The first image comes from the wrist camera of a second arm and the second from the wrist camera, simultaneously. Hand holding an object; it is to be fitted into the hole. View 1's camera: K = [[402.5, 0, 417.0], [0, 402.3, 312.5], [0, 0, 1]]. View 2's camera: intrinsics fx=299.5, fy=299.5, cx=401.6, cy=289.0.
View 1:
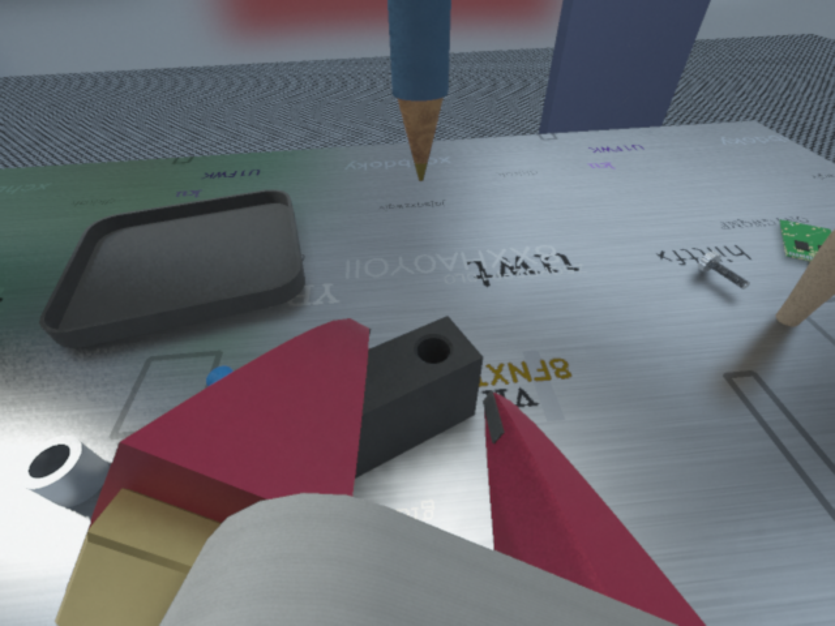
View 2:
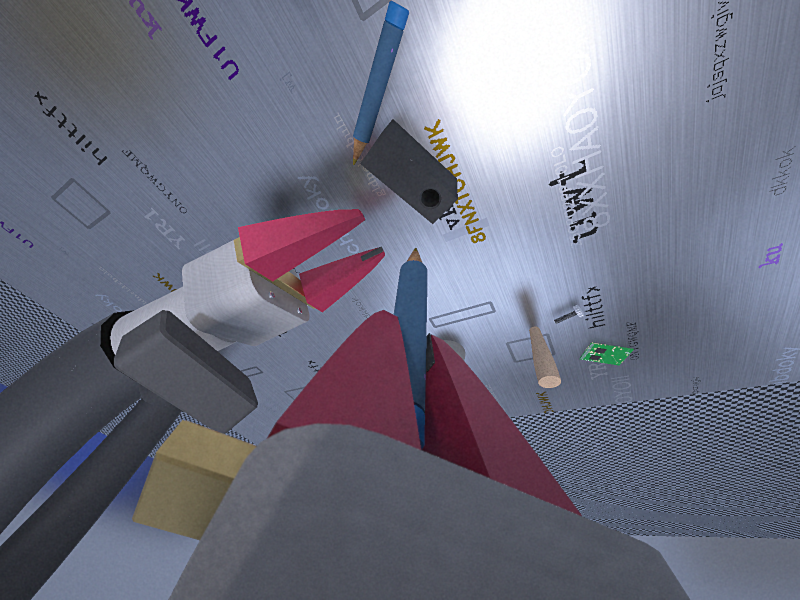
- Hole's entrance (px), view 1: (433, 348)
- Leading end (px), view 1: (421, 180)
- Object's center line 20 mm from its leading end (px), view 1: (420, 105)
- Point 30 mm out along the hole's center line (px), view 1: (433, 298)
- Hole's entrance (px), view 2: (430, 198)
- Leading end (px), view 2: (415, 248)
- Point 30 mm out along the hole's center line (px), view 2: (427, 215)
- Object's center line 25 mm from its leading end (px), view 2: (413, 274)
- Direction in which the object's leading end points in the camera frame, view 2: [0.08, -0.62, 0.78]
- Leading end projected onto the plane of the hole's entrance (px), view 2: (425, 195)
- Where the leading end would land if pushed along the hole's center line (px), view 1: (424, 353)
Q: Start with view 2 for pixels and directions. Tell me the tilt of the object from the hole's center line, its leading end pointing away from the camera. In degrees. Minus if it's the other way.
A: 1
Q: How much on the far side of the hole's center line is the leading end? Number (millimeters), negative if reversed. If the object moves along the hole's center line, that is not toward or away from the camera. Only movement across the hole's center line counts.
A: -2.1
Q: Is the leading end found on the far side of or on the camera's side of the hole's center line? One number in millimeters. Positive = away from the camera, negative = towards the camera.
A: -2.1
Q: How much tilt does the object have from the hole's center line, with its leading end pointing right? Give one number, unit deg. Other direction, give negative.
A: -3
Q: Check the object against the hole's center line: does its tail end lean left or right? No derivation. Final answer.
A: Right
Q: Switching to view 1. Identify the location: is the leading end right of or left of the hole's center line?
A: Left
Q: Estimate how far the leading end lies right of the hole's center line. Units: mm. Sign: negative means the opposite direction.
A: -3.8
